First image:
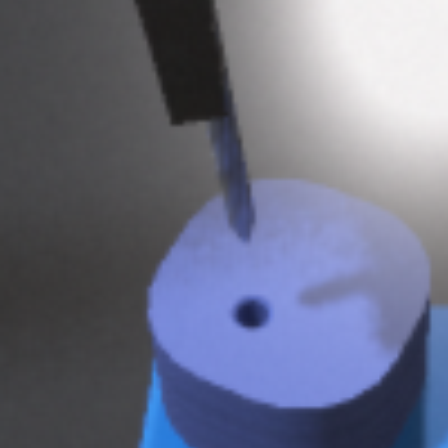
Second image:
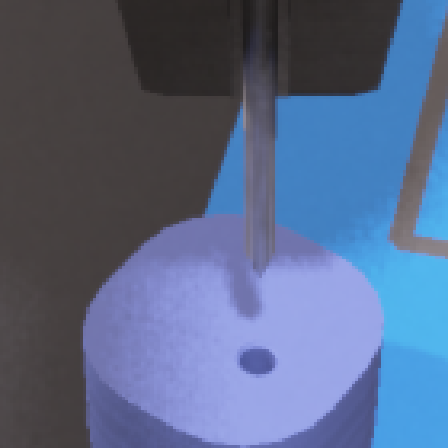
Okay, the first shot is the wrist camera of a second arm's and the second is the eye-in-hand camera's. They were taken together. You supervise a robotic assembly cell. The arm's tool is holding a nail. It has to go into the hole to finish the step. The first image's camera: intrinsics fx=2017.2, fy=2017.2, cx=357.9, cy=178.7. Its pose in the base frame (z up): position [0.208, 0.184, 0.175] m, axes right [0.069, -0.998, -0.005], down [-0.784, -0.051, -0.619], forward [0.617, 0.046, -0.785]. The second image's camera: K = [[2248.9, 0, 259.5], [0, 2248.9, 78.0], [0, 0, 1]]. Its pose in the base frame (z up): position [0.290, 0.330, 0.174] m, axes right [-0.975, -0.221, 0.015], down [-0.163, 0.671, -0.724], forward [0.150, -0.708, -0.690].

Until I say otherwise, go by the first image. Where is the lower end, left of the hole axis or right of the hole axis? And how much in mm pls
0 mm

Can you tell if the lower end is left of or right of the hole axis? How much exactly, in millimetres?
0 mm
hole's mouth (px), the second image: (258,358)
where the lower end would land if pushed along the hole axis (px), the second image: (258,358)
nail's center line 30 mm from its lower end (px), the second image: (260,41)
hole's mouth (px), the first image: (252,312)
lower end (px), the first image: (246,243)
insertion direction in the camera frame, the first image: [0.00, 0.62, 0.79]
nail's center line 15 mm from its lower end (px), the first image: (225,139)

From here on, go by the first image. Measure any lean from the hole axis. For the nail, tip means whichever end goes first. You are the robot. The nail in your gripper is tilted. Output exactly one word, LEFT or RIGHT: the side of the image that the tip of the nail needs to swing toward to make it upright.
LEFT
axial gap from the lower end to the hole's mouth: 11 mm
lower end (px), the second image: (260,276)
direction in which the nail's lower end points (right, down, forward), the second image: [0.00, 0.67, 0.74]
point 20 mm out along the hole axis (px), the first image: (241,183)

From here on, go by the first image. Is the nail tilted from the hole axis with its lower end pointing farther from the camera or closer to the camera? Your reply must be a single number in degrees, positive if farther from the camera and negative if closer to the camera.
-1

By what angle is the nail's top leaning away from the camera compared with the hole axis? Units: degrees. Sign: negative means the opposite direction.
1
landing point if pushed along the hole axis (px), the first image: (252,312)
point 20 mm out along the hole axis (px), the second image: (261,207)
